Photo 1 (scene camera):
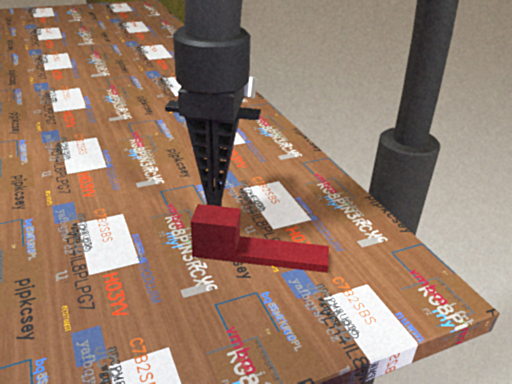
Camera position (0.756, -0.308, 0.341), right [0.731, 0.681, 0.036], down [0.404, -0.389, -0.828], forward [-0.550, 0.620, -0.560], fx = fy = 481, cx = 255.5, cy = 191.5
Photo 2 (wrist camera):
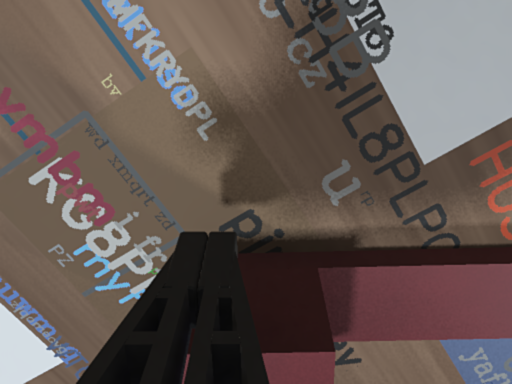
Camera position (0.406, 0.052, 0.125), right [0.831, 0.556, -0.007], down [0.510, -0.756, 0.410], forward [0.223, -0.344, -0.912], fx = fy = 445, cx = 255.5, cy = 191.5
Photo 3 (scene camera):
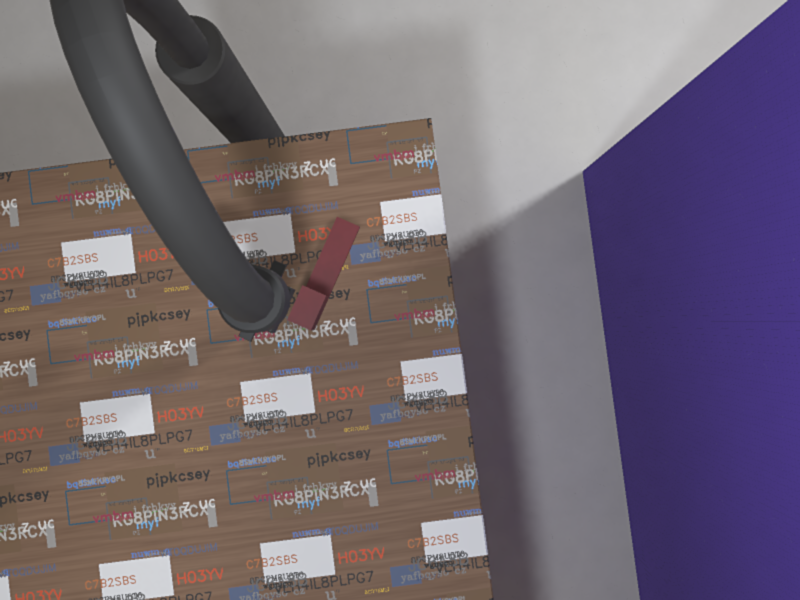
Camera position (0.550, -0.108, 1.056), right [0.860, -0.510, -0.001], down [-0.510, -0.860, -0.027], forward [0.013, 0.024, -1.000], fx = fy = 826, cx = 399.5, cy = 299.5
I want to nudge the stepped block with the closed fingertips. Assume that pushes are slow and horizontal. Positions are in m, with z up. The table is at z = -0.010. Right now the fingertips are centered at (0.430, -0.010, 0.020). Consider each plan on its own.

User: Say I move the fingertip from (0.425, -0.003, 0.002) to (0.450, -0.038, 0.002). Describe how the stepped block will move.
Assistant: It slides, and turns counterclockwise by about 15° (seen from above).

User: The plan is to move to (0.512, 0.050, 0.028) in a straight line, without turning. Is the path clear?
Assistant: Yes

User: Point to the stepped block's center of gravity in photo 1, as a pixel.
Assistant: (236, 239)

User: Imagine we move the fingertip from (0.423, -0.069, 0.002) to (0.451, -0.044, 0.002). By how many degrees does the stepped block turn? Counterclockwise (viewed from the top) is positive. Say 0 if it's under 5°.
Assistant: 0

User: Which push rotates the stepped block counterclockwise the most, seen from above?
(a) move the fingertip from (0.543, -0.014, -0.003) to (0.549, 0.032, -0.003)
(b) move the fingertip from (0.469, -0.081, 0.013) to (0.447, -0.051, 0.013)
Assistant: (a)

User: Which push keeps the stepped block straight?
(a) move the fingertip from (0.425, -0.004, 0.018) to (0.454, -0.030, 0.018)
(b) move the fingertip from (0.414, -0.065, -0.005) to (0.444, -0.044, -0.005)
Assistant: (b)
